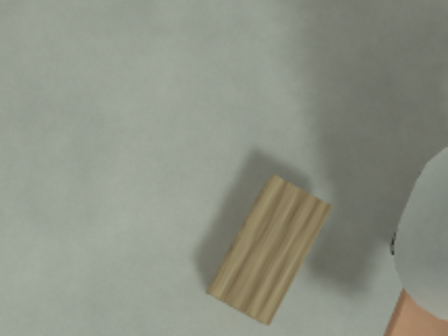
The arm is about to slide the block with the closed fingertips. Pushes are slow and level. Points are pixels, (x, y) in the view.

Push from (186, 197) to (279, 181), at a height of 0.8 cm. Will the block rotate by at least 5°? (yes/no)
yes

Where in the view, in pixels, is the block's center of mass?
(266, 250)

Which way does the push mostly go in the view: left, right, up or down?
right
